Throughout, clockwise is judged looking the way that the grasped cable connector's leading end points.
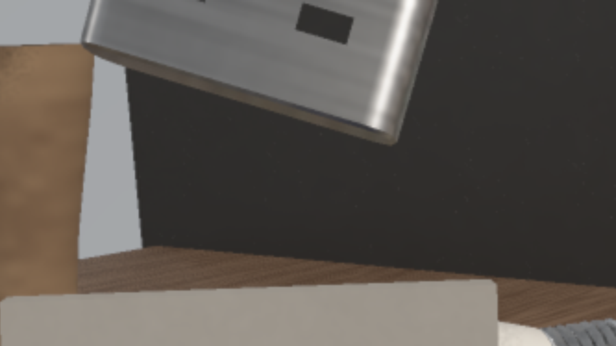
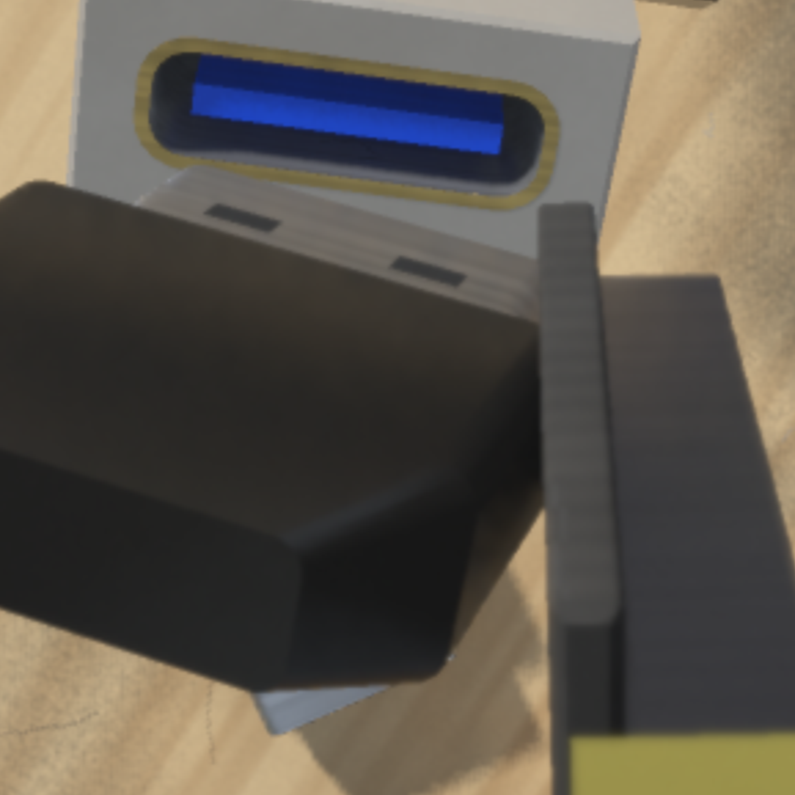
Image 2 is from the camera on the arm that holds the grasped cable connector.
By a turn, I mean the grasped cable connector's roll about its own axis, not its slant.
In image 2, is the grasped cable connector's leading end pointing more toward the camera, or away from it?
away

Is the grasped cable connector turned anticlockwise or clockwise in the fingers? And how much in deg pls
clockwise, 13 degrees

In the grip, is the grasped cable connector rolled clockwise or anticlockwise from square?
clockwise
